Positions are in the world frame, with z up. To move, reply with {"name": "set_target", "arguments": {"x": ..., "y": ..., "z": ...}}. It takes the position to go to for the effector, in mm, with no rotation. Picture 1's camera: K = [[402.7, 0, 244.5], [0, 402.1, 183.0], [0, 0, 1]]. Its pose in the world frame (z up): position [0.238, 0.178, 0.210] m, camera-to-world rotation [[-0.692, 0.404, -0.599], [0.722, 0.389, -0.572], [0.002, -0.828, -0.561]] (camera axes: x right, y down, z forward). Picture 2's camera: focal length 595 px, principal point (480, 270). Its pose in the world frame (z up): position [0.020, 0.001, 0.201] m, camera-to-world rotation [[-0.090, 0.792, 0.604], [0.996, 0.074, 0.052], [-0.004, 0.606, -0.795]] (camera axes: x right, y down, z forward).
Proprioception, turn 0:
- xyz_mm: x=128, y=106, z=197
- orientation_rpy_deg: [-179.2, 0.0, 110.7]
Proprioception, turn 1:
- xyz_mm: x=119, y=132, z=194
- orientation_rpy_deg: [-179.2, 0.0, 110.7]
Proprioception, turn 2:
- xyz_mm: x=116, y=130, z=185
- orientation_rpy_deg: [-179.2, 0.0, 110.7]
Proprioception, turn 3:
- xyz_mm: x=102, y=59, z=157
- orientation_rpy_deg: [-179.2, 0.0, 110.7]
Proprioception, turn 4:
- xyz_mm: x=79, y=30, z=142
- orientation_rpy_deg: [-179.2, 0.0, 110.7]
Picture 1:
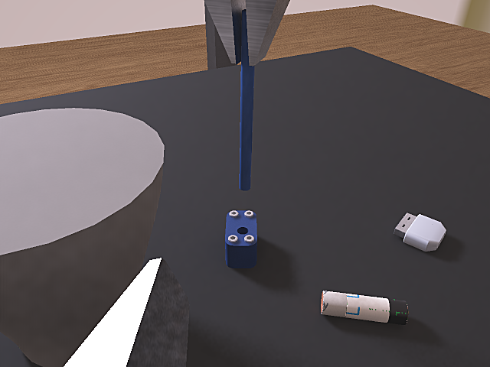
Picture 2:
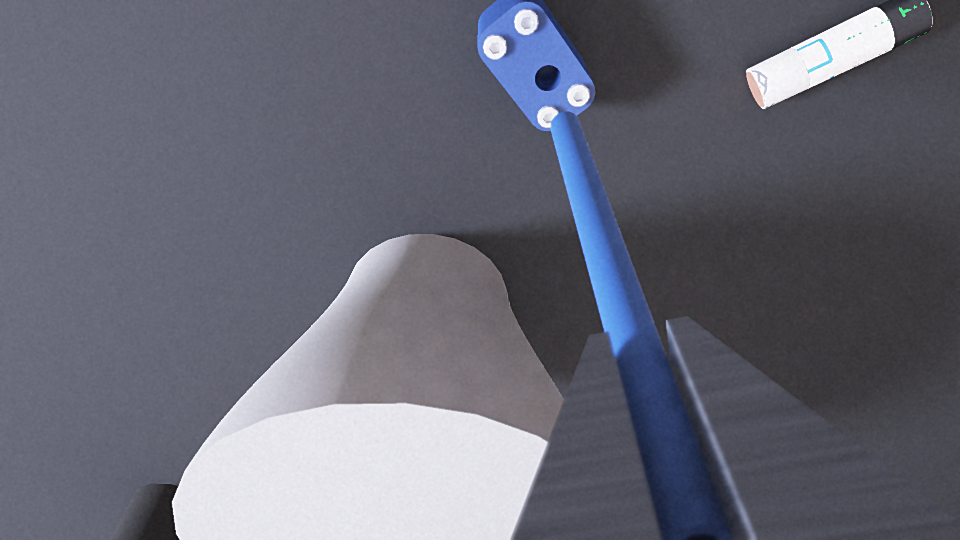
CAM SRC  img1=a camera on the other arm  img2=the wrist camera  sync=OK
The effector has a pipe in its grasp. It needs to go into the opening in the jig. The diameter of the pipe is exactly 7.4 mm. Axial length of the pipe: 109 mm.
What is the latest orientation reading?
[-179.2, 0.0, 110.7]
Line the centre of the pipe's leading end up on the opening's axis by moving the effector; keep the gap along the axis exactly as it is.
{"name": "set_target", "arguments": {"x": 80, "y": 29, "z": 142}}
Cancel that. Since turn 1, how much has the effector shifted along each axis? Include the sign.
x=-40, y=-102, z=-52
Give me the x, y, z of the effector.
x=79, y=30, z=142
